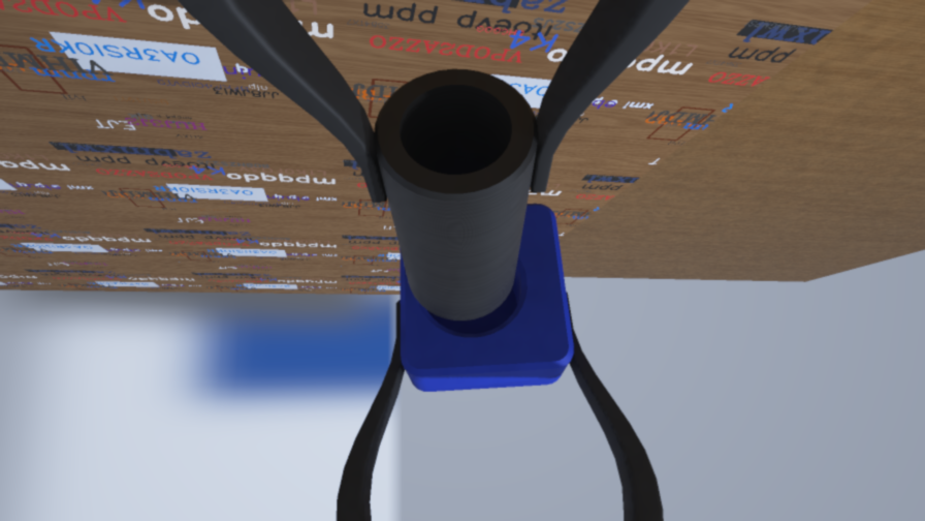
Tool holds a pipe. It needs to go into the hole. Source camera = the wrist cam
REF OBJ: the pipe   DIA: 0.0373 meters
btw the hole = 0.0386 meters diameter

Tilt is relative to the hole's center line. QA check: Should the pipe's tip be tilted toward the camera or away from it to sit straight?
The tip should be tilted 2° away from the camera.
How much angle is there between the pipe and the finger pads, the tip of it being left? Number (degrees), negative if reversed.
1
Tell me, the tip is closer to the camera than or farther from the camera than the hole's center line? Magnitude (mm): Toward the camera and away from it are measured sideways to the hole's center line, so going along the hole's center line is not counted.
Closer, 2 mm
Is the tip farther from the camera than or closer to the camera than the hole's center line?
Closer
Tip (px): (461, 269)
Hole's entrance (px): (470, 283)
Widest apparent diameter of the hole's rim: 102 px
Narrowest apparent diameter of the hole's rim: 94 px
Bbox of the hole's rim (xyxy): [420, 237, 521, 332]
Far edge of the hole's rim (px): (468, 237)
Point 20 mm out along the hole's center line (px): (470, 261)
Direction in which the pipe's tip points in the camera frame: [0.01, 0.43, 0.90]
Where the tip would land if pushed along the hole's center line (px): (462, 289)
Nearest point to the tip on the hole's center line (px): (470, 263)
